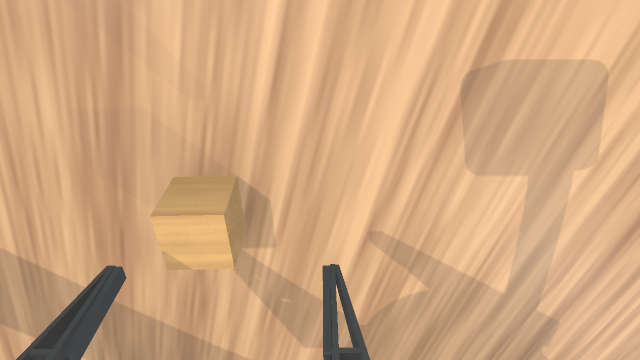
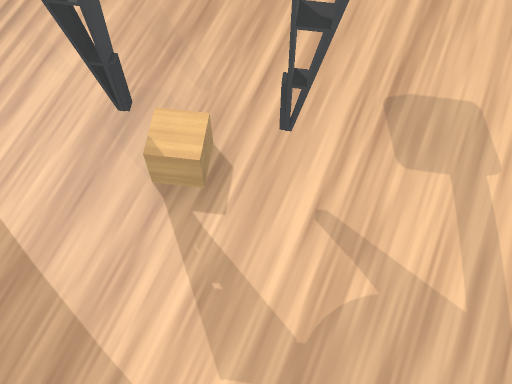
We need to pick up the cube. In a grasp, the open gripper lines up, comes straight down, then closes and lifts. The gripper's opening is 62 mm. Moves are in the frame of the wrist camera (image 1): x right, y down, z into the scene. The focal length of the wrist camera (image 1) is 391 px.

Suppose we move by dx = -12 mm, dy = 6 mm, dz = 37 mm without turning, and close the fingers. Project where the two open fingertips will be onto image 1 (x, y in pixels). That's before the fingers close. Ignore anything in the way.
(139, 264) and (291, 263)

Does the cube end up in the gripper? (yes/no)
no

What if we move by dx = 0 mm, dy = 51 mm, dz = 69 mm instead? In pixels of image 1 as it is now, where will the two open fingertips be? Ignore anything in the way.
(195, 343) and (321, 342)

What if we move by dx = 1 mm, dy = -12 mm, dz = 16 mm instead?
(151, 227) and (326, 225)
